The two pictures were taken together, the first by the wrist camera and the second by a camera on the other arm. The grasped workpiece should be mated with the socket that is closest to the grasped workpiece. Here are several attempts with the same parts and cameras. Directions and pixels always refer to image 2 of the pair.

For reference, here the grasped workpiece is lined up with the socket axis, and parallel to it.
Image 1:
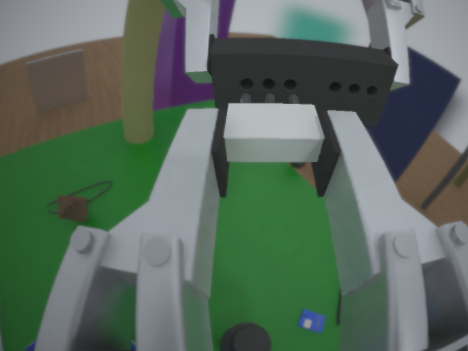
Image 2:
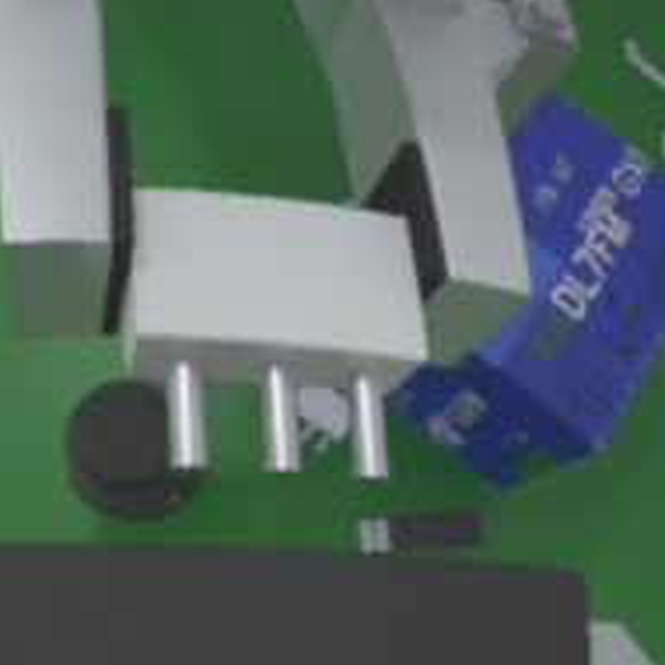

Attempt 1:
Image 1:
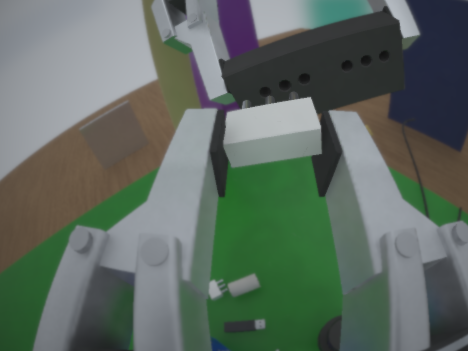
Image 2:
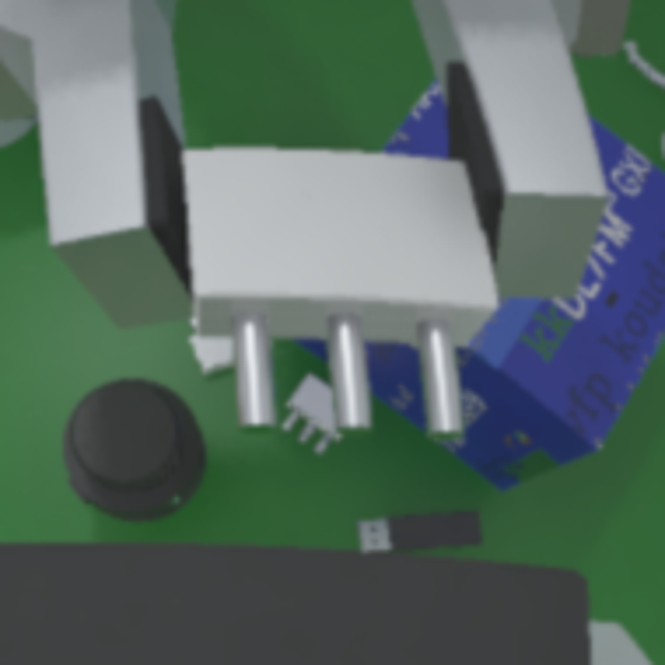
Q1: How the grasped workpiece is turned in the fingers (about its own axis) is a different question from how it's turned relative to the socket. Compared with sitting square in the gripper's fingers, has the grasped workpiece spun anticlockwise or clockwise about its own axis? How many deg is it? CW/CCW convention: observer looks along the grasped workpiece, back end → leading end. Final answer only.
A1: anticlockwise, 13.5°
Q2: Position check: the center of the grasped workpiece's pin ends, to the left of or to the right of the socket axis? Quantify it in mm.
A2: right, 6.2 mm
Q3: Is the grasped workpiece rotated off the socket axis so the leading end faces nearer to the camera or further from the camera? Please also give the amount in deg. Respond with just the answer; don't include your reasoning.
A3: further, 2.3°
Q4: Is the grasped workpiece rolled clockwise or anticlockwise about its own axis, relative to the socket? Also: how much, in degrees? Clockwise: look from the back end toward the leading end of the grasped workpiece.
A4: clockwise, 10.2°
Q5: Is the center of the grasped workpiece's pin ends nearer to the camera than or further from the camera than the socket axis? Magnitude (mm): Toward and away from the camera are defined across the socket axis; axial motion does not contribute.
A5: nearer, 1.5 mm
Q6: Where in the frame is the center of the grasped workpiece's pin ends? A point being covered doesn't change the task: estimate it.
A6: (353, 430)
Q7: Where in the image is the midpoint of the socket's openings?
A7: (287, 576)
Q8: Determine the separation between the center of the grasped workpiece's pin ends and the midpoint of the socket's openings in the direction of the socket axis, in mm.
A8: 12.0 mm

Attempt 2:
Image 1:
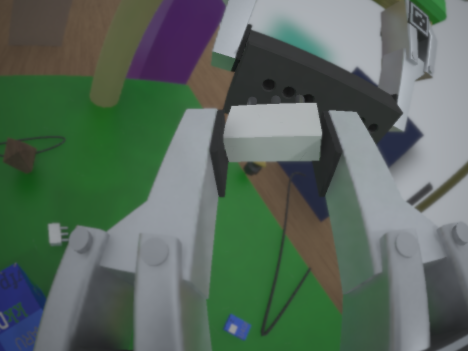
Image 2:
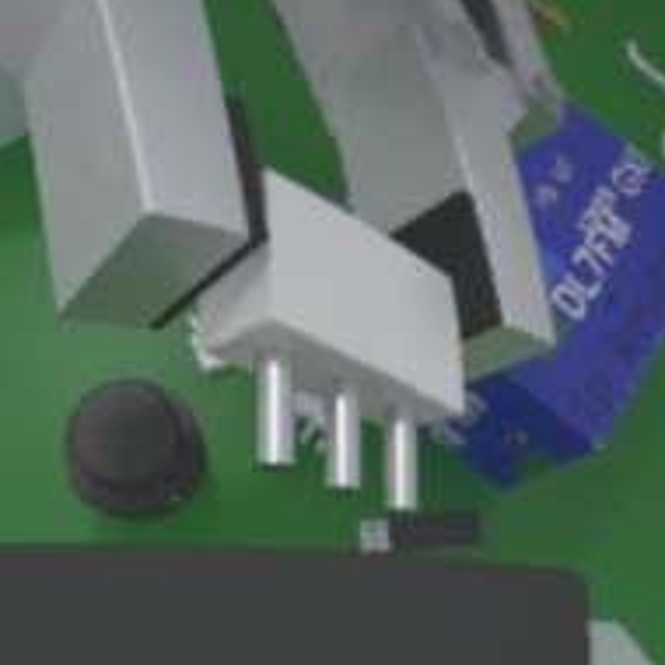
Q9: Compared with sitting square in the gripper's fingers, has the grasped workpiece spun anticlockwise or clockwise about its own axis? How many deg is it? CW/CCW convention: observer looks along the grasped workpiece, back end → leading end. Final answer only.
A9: anticlockwise, 7.5°
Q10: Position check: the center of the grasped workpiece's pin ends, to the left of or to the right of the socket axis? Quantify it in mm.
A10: right, 5.0 mm
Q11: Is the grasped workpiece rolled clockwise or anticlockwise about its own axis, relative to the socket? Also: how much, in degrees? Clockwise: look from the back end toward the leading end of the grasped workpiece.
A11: anticlockwise, 27.7°
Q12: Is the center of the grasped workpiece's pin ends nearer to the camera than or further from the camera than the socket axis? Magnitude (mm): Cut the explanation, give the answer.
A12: further, 2.0 mm
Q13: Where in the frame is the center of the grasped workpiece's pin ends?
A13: (342, 490)
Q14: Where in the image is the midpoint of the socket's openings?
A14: (287, 576)
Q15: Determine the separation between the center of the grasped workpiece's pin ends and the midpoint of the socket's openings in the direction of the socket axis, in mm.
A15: 7.8 mm

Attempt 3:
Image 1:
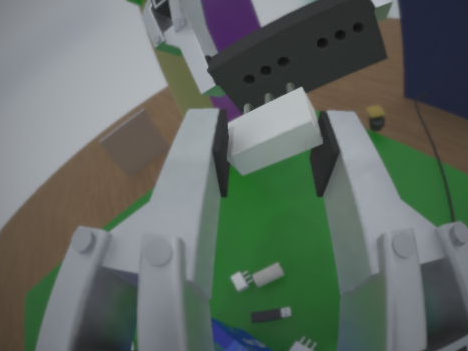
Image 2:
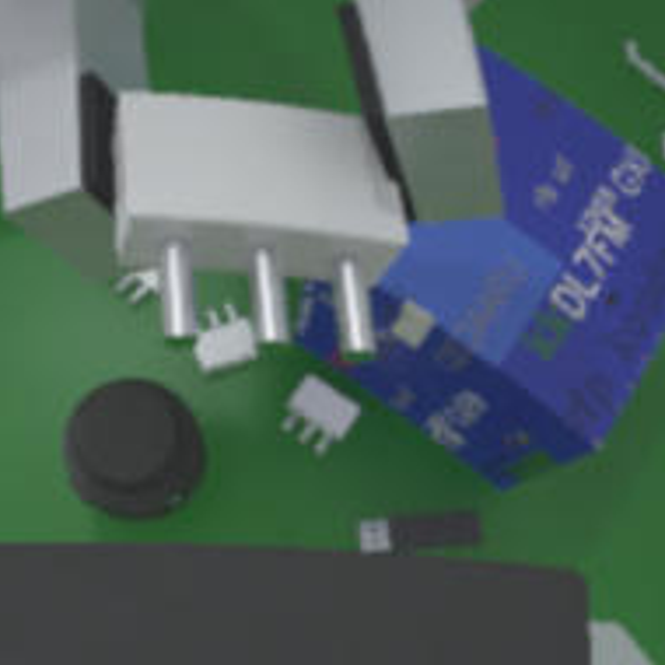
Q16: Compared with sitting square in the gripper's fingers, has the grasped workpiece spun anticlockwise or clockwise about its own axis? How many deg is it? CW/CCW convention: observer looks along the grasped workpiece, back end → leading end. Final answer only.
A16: anticlockwise, 31.8°
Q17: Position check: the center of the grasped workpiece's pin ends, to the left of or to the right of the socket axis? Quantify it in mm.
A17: left, 0.1 mm
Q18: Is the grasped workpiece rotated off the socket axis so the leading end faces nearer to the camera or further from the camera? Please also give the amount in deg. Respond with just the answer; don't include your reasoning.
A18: 0.0°
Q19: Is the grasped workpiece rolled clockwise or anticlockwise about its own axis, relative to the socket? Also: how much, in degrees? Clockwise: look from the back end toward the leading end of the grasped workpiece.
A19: 0.0°
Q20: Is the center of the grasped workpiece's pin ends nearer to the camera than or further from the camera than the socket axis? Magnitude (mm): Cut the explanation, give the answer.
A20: nearer, 0.5 mm
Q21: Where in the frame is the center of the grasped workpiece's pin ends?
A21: (272, 347)
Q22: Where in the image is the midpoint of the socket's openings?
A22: (287, 576)
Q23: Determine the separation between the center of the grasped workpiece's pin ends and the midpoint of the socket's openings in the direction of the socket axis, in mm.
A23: 20.4 mm

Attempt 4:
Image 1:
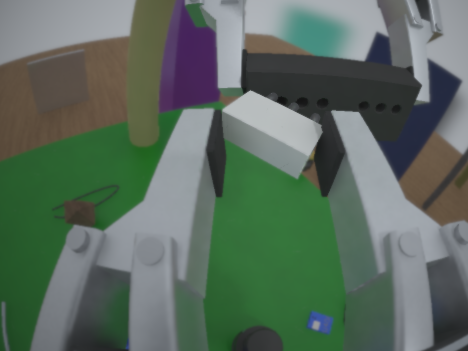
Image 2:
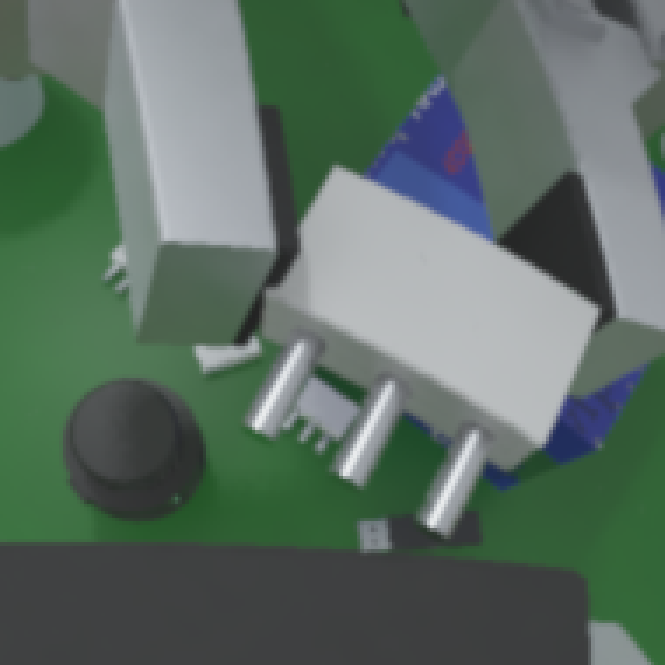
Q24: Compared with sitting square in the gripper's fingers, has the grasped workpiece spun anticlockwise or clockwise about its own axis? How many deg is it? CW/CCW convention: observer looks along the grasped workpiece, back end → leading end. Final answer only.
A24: clockwise, 13.2°
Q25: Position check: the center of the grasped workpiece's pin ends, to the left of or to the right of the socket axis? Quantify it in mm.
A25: right, 5.1 mm
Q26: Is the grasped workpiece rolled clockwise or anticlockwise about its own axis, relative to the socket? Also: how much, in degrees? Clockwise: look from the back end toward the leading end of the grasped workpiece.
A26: clockwise, 11.1°
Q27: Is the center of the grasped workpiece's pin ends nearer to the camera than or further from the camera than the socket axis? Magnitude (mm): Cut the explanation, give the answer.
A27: nearer, 1.8 mm
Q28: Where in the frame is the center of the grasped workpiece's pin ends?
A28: (345, 482)
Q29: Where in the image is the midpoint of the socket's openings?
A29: (287, 576)
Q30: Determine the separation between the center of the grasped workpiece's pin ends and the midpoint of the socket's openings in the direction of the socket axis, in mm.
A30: 7.5 mm
